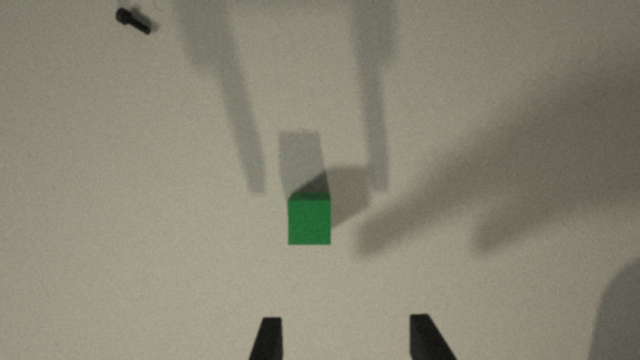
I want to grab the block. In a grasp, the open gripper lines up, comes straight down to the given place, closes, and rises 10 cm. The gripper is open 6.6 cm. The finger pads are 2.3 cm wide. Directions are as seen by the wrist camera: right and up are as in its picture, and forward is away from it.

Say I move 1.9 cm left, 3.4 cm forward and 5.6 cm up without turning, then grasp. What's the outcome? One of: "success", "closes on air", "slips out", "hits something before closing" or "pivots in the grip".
success

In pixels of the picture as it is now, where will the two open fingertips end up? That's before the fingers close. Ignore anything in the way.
(259, 220) and (363, 218)

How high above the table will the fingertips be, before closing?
2.2 cm
